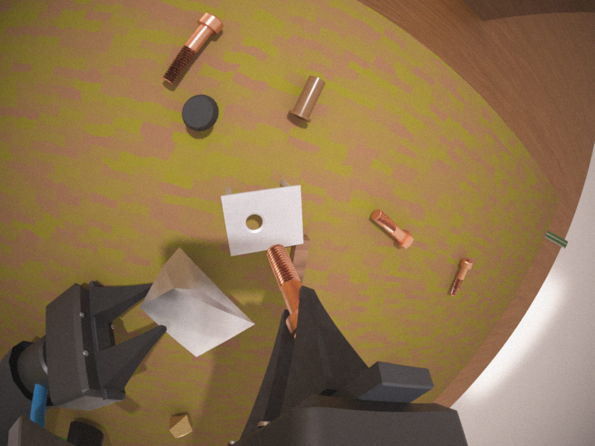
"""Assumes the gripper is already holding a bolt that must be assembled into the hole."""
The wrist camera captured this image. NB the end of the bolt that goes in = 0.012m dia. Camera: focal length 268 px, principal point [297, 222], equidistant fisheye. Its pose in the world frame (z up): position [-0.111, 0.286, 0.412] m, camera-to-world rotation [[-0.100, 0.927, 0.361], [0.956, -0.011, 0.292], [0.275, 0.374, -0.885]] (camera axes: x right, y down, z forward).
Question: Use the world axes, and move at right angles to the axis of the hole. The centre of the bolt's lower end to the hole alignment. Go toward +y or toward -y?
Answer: -y

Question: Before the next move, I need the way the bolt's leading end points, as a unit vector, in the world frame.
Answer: [-0.27, -0.10, -0.96]

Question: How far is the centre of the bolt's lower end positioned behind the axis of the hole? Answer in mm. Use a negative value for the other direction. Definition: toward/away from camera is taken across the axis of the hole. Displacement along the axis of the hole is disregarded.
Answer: 6.0

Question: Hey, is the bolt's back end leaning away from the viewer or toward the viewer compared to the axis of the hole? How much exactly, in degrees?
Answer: away, 17°

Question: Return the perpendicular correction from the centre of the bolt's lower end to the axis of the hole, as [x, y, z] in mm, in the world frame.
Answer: [-3.1, -8.2, 0.0]
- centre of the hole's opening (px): [254, 222]
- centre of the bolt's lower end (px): [275, 250]
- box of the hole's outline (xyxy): [245, 214, 263, 230]
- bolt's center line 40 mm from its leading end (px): [298, 303]
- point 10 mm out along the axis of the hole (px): [256, 228]
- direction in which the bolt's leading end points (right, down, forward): [-0.34, -0.61, 0.72]
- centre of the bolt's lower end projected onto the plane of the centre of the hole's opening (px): [265, 226]
